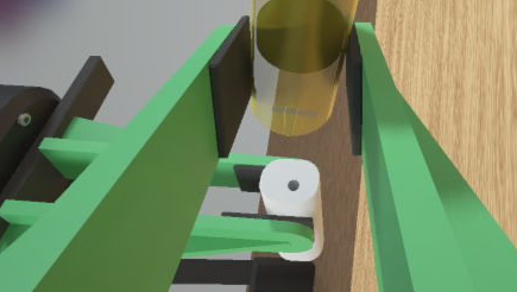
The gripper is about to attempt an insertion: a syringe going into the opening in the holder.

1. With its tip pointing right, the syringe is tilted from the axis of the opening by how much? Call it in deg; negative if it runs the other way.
-8

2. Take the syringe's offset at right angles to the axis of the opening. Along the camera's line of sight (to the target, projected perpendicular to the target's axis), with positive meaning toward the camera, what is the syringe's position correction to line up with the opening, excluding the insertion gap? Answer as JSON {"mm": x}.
{"mm": 2.9}

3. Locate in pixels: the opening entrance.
[293, 185]

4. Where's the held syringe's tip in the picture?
[288, 132]

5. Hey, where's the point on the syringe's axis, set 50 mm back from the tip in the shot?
[303, 11]

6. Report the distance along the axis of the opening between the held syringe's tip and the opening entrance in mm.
29.2 mm

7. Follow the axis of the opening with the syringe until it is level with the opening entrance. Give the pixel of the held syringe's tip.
[295, 176]

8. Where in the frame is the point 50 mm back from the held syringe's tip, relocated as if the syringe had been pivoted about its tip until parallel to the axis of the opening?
[270, 10]
